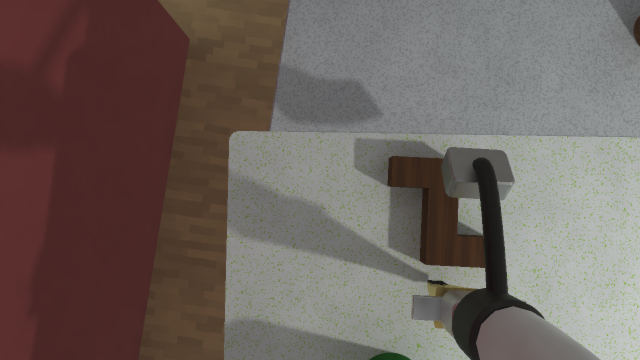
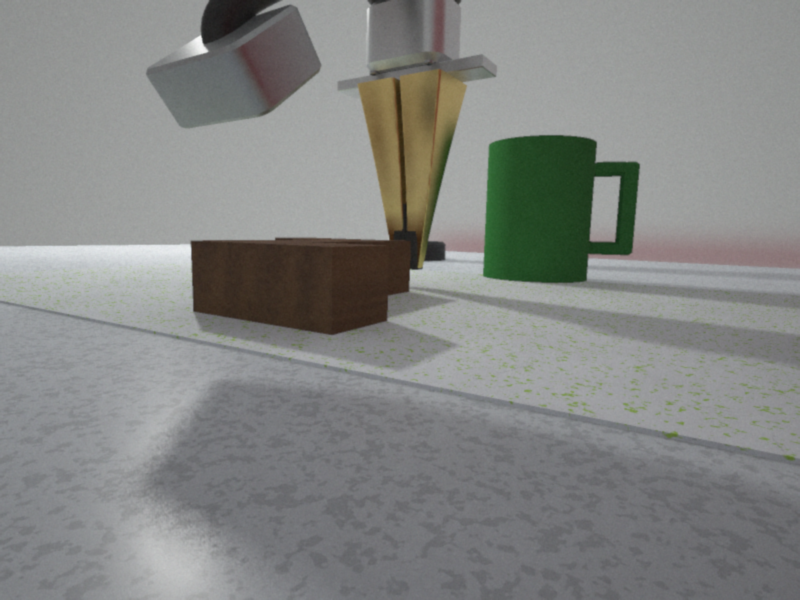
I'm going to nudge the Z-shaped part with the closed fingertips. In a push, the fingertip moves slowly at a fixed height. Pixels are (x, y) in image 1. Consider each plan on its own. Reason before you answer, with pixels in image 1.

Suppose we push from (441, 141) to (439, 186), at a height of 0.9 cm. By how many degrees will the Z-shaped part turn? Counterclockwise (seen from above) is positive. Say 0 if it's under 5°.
Center of mass: (439, 211)
Looking along the push, its line passes 0.1 cm left of the center of mass.
That leaves almost no lever to turn it.
Answer: 0

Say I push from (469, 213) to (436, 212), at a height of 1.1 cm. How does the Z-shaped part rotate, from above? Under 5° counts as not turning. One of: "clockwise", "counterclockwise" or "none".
Center of mass: (439, 211)
Looking along the push, its line passes 0.1 cm left of the center of mass.
That leaves almost no lever to turn it.
Answer: none

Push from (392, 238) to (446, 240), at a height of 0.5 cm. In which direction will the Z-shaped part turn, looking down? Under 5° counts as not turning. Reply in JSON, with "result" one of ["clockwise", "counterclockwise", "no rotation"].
Center of mass: (439, 211)
Looking along the push, its line passes 3.0 cm right of the center of mass.
Pushing on the right turns it counterclockwise.
Answer: {"result": "counterclockwise"}

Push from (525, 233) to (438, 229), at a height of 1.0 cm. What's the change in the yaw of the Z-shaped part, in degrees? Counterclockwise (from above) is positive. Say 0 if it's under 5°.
Center of mass: (439, 211)
Looking along the push, its line passes 1.9 cm left of the center of mass.
Pushing on the left turns it clockwise.
Answer: -16

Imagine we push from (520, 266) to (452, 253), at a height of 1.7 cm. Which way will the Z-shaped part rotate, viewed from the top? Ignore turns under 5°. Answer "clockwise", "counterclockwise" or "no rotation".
Center of mass: (439, 211)
Looking along the push, its line passes 3.9 cm left of the center of mass.
Pushing on the left turns it clockwise.
Answer: clockwise
